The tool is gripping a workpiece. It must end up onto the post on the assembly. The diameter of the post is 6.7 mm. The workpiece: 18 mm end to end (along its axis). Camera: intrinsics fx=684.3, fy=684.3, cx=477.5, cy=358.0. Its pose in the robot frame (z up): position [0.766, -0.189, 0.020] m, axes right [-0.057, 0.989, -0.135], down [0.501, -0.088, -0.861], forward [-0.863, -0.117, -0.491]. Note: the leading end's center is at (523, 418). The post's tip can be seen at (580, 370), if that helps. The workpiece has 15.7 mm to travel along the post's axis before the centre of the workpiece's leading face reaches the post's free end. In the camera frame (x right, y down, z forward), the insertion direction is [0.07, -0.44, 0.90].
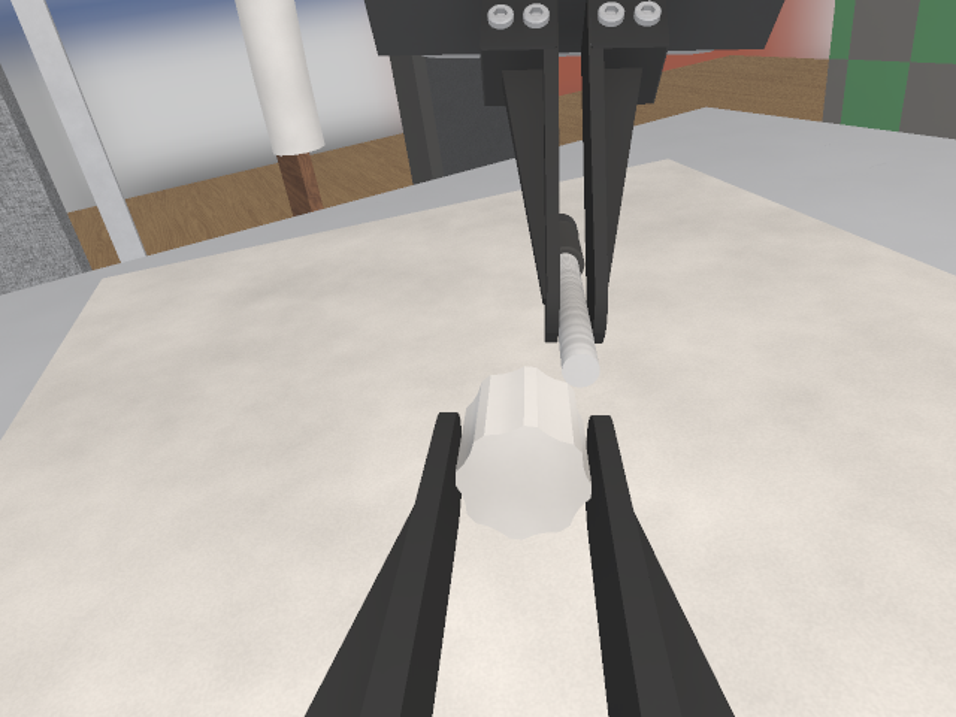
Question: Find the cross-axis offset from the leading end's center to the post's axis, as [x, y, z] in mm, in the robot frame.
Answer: [0.0, 9.9, -0.6]

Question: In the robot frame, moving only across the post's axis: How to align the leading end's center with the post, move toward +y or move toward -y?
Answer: +y

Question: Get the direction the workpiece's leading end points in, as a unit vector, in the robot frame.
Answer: [-1.00, 0.00, -0.09]

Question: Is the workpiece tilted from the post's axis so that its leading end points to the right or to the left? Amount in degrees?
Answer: 0 degrees

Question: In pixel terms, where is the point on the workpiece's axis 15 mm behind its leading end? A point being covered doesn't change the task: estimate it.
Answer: (523, 472)

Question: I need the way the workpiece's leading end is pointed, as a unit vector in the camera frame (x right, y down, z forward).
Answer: [0.07, -0.42, 0.90]

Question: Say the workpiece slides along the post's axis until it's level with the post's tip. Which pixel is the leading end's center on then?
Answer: (524, 372)

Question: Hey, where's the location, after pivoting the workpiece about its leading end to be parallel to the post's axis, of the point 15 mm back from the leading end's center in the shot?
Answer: (523, 474)

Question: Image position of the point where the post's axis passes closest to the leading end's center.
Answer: (587, 416)

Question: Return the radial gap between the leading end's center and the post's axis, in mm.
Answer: 10.0 mm
